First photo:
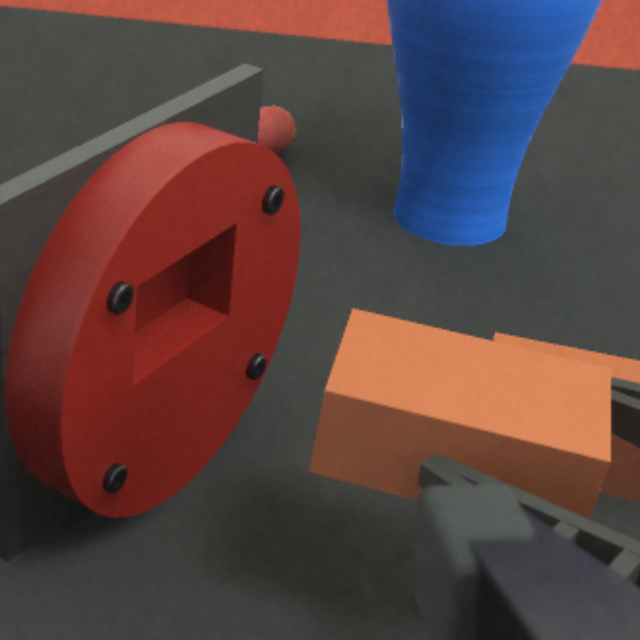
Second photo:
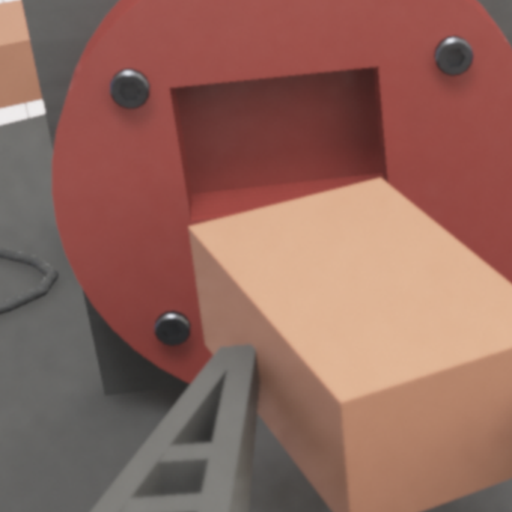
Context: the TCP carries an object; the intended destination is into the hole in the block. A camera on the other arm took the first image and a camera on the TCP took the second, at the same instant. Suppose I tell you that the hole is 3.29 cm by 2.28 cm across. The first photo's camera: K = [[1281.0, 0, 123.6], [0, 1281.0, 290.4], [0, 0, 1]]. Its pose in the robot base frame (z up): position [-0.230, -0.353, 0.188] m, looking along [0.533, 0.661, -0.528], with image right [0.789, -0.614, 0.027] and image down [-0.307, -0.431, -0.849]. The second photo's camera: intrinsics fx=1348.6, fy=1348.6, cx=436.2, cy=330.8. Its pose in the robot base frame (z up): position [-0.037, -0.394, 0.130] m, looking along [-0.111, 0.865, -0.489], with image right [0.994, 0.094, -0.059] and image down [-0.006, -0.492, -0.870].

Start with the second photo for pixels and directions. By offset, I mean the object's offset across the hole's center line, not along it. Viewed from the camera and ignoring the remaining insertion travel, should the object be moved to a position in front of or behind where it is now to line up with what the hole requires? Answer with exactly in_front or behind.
in_front
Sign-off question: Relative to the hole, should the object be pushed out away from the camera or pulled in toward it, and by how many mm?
In toward the camera, 4.3 mm
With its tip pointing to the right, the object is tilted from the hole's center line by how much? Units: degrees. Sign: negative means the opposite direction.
-20
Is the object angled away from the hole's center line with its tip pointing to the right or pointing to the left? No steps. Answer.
Left
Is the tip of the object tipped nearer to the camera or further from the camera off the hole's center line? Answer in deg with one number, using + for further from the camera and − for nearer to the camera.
-3
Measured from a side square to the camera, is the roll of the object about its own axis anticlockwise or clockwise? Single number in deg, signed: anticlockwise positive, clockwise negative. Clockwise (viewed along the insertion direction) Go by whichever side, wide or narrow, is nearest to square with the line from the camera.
-33
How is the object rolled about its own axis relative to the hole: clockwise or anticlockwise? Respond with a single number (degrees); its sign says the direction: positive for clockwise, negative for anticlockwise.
1
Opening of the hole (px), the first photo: [185, 302]
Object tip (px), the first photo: [331, 387]
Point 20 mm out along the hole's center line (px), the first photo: [270, 339]
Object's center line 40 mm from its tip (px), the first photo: [549, 442]
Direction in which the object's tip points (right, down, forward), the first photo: [-0.95, -0.23, 0.23]
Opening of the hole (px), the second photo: [282, 144]
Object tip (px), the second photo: [293, 260]
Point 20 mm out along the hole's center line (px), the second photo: [288, 192]
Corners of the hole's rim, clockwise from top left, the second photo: [169, 87], [378, 66], [389, 198], [190, 220]
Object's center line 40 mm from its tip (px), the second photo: [426, 398]
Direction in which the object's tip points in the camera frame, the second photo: [-0.48, -0.45, 0.76]
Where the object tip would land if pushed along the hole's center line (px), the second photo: [283, 169]
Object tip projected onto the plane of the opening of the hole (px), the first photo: [183, 321]
